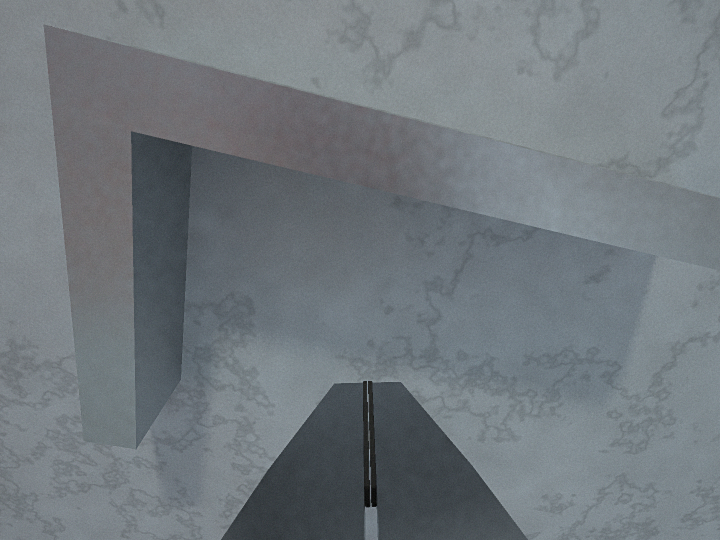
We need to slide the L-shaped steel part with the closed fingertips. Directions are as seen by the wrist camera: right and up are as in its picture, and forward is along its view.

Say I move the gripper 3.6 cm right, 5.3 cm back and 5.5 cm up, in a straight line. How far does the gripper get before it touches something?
All the way

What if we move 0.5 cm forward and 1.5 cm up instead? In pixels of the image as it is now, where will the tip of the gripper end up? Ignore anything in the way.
(367, 333)
